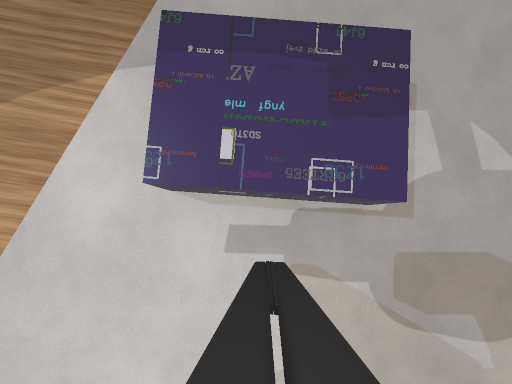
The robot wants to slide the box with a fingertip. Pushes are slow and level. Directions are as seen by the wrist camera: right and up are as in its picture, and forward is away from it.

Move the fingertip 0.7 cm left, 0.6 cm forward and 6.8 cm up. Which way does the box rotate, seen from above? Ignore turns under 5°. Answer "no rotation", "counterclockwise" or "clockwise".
clockwise

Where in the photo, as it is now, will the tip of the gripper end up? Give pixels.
(253, 104)

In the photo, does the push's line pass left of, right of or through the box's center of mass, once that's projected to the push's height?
Left of it
